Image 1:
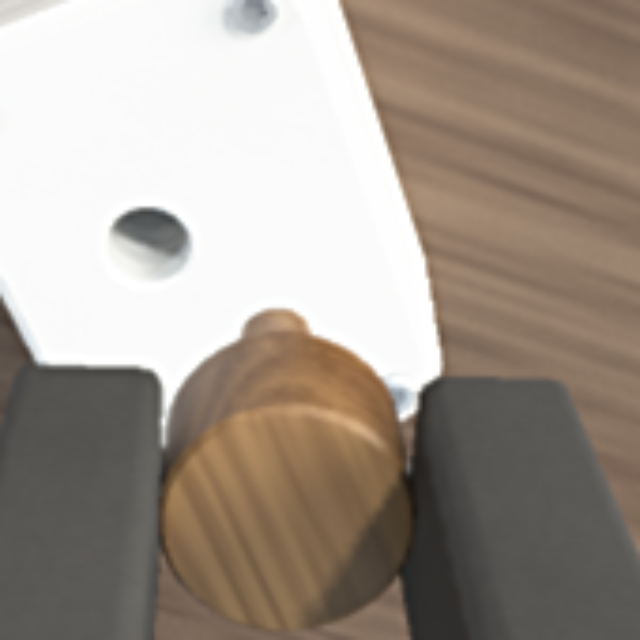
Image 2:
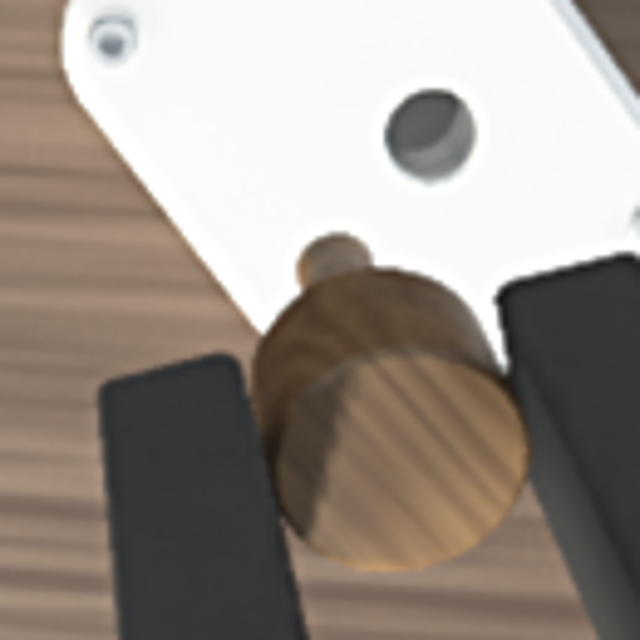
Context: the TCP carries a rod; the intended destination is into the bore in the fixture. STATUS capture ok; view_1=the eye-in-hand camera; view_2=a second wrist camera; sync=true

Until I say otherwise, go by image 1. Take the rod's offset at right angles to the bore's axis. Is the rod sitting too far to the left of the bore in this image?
No
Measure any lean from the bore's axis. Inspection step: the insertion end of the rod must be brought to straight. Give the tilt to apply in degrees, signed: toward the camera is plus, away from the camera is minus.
9.7°
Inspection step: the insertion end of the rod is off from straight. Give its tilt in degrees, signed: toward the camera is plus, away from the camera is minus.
-9.7°
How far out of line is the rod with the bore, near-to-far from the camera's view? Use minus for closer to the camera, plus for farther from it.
-3.5 mm
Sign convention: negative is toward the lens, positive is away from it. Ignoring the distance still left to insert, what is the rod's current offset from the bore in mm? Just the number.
-3.5
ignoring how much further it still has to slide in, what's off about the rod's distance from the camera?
it's too close
